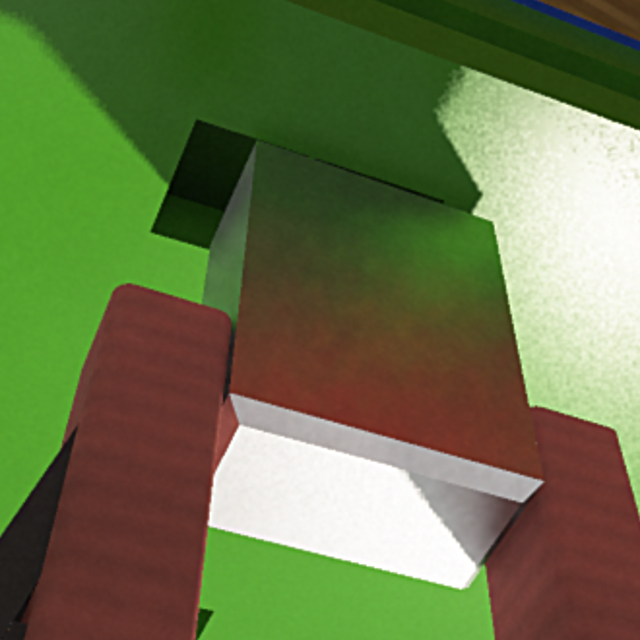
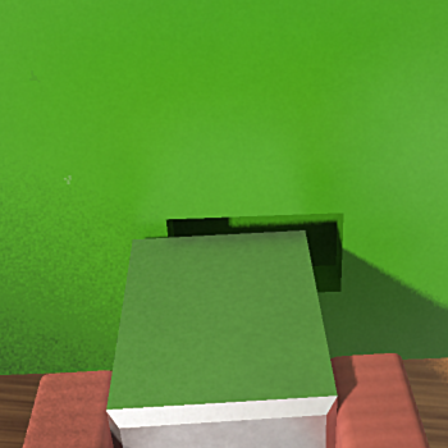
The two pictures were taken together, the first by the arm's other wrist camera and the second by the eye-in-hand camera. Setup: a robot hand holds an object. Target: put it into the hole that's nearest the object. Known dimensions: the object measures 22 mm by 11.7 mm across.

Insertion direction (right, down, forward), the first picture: [-0.09, -0.56, 0.82]
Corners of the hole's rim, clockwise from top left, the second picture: (165, 219), (343, 212), (340, 291), (174, 297)
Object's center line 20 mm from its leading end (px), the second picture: (224, 369)
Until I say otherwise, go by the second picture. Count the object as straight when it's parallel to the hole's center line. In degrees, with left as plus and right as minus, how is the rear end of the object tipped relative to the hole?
-2°
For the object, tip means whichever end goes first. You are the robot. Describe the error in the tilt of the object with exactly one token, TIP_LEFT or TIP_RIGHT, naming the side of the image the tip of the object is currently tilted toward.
TIP_LEFT
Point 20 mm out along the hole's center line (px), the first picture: (297, 375)
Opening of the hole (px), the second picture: (256, 256)
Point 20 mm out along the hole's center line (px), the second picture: (259, 356)
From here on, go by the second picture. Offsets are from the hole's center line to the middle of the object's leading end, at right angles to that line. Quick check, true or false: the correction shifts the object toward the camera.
True
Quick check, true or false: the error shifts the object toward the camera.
False
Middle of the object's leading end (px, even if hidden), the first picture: (352, 225)
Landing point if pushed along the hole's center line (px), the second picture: (221, 265)
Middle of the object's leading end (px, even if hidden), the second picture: (221, 267)
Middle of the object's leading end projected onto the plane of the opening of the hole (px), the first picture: (351, 222)
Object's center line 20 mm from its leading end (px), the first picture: (355, 381)
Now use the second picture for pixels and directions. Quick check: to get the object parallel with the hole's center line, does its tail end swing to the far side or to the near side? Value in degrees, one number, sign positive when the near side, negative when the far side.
0
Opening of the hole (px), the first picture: (297, 216)
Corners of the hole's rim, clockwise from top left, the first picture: (196, 118), (444, 200), (387, 302), (149, 232)
